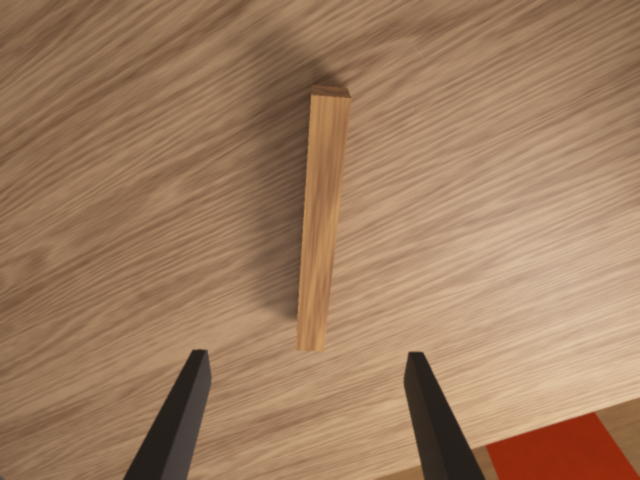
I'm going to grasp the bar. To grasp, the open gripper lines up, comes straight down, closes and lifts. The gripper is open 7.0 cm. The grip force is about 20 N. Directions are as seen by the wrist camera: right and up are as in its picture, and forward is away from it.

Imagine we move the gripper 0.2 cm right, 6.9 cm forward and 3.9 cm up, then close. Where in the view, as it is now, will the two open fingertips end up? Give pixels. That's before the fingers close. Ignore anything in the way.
(248, 249) and (381, 251)

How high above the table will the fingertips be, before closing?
3.5 cm

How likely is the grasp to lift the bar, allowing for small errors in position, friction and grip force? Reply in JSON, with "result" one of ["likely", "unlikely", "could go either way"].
{"result": "unlikely"}
